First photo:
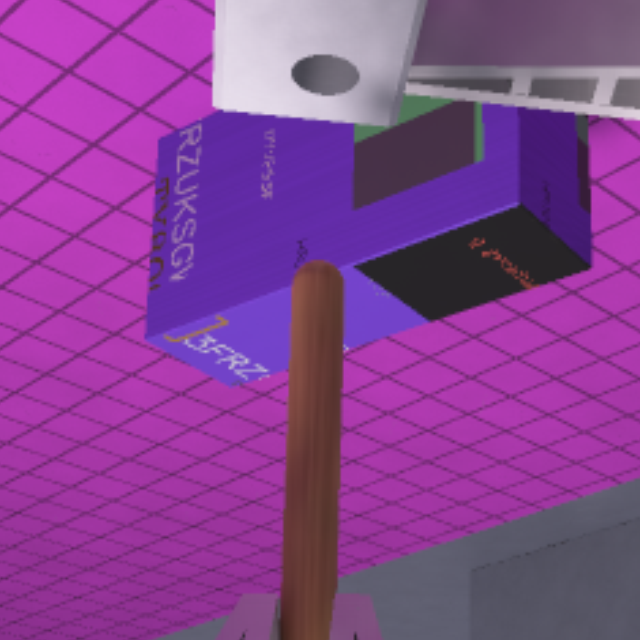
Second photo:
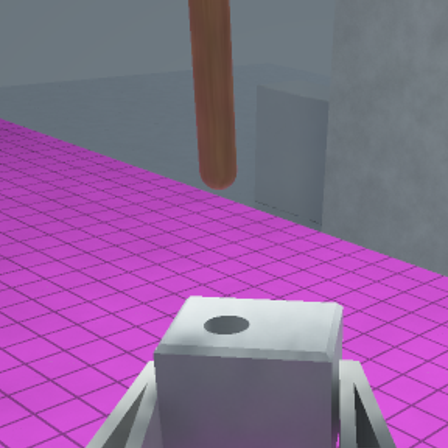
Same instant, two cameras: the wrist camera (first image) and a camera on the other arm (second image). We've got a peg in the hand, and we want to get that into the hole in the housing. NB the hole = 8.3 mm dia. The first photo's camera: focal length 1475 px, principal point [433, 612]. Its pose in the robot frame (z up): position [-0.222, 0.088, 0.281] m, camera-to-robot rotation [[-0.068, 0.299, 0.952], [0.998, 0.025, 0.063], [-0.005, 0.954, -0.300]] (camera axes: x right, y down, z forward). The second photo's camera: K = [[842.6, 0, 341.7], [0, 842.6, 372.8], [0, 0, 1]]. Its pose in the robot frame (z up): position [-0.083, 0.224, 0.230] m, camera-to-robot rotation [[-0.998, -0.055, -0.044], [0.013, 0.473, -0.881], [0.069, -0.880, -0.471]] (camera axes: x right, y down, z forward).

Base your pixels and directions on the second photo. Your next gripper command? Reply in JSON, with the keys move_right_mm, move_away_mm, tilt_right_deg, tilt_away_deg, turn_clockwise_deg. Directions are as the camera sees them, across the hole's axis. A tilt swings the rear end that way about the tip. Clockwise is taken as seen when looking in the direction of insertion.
{"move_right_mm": 0.0, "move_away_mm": 0.0, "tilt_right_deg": 0, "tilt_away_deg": 0, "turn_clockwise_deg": 0}
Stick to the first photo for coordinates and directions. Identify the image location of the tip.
[319, 263]
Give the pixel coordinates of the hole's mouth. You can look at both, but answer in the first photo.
[325, 75]
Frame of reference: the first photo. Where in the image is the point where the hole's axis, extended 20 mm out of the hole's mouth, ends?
[320, 223]
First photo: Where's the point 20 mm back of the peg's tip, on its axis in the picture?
[314, 422]
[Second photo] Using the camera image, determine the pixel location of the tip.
[219, 188]
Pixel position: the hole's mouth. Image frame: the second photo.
[226, 324]
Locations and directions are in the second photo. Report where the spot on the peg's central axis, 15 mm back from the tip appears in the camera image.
[214, 96]
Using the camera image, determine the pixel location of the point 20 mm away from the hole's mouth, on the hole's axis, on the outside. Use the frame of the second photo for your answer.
[220, 218]
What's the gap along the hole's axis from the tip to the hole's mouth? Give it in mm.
25.1 mm
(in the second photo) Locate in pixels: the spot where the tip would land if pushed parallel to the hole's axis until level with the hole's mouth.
[226, 324]
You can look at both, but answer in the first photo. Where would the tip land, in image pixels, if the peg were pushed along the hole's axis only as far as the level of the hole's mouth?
[325, 75]
